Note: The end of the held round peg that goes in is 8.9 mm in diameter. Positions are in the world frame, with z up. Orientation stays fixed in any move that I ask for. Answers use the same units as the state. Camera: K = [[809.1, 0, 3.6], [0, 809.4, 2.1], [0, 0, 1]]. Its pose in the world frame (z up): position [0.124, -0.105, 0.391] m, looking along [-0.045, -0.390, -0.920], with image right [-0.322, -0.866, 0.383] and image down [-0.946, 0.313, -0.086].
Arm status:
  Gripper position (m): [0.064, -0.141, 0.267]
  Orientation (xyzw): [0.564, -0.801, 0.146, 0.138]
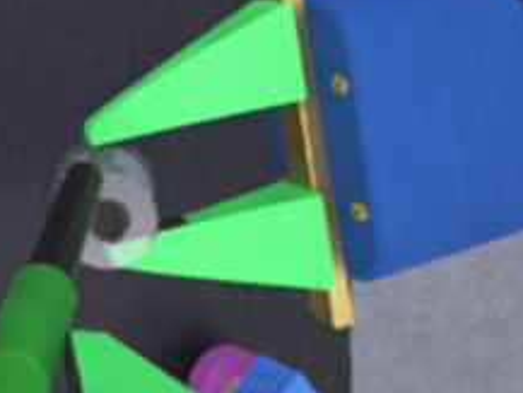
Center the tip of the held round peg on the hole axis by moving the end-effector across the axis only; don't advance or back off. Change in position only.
[-0.013, -0.001, 0.001]
